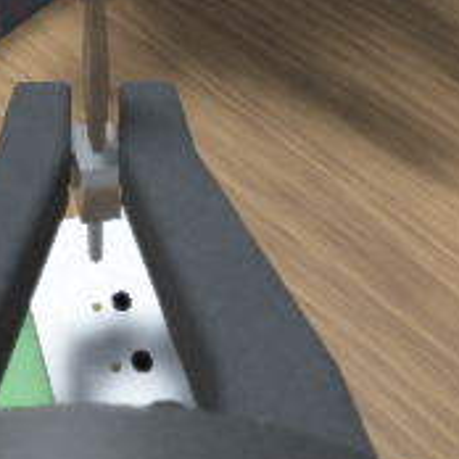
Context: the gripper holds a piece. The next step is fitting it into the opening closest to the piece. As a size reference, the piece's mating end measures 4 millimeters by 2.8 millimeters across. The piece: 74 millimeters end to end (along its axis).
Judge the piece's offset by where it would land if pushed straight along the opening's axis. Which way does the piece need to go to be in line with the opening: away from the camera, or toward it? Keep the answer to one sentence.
It needs to go away from the camera.

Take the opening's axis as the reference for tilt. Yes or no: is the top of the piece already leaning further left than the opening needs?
no

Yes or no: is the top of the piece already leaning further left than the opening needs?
no

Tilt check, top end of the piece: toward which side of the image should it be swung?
Left

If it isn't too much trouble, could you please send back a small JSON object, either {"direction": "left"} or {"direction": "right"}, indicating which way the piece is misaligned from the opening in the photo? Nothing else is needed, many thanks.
{"direction": "left"}

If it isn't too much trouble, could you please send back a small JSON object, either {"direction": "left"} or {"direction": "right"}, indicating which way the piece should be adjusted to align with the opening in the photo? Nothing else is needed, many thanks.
{"direction": "right"}

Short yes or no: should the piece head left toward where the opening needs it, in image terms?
No

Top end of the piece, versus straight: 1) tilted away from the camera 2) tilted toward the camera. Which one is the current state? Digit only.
1
